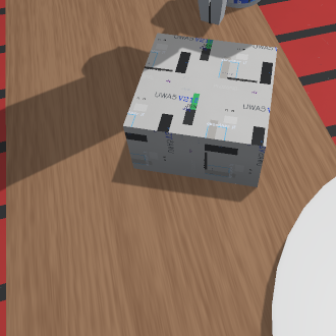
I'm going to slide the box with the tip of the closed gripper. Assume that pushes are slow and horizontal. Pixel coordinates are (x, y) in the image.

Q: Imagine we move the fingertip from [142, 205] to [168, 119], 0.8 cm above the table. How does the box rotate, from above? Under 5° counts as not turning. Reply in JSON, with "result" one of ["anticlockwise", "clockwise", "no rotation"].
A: {"result": "clockwise"}
